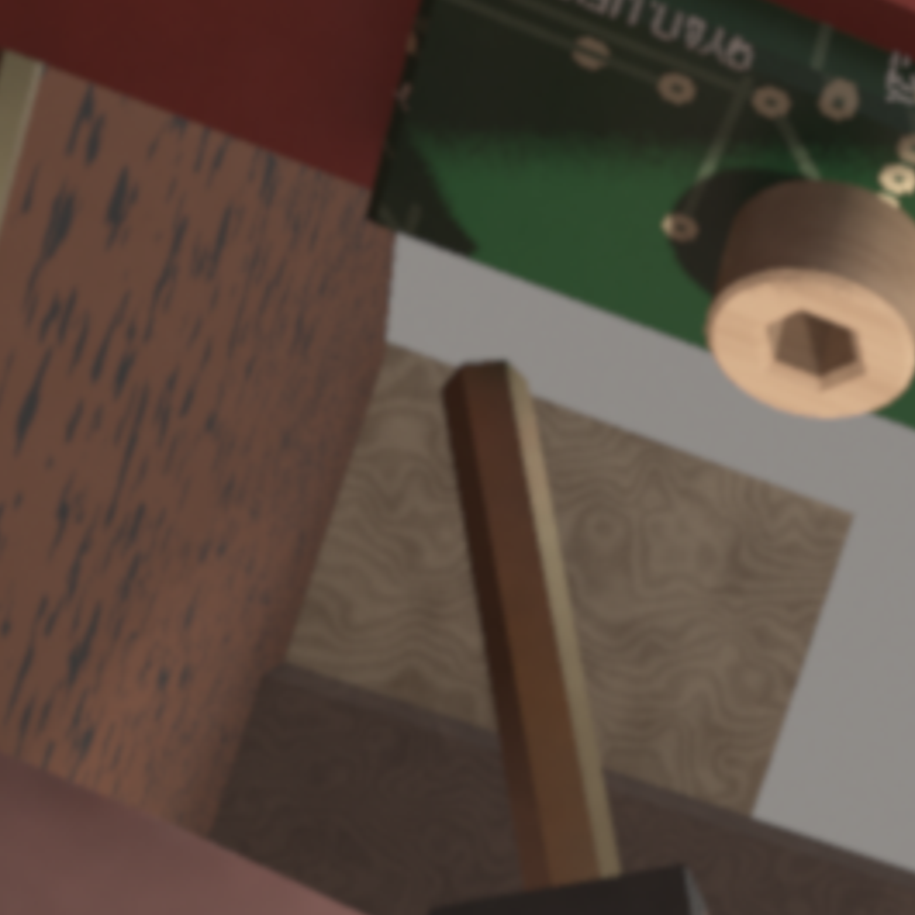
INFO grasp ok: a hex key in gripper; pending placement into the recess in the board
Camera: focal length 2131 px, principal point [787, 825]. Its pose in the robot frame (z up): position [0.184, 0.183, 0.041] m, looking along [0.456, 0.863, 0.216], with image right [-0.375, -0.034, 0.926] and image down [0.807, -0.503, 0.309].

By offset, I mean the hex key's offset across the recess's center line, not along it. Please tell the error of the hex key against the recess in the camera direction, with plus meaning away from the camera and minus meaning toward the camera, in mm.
+7.1 mm
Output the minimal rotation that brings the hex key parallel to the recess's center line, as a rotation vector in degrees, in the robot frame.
[19, 12, 1]
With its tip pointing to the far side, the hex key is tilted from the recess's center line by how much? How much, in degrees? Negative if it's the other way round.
-2
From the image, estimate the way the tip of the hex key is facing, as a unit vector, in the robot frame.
[-0.49, 0.78, -0.39]
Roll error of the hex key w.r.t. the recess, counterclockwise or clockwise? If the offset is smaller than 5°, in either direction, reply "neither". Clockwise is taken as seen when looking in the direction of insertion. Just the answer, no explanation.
counterclockwise
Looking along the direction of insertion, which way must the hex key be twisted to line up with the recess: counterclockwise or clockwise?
clockwise
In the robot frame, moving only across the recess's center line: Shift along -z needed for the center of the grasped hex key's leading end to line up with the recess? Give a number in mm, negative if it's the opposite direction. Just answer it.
-16.0
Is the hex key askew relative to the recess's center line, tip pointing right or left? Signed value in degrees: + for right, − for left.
-23
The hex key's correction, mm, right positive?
16.9 mm
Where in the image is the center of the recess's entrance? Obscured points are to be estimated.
[809, 351]
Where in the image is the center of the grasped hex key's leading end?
[482, 379]
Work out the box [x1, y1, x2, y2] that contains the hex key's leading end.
[441, 355, 524, 403]
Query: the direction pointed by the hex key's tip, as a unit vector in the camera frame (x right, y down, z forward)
[-0.20, -0.91, 0.37]
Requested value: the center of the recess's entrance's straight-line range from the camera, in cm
12.0 cm
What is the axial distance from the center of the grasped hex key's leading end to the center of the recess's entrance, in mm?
2.6
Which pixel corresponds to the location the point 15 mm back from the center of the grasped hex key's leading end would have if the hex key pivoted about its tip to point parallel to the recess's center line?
[413, 596]
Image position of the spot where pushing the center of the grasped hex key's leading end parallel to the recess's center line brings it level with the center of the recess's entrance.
[494, 344]
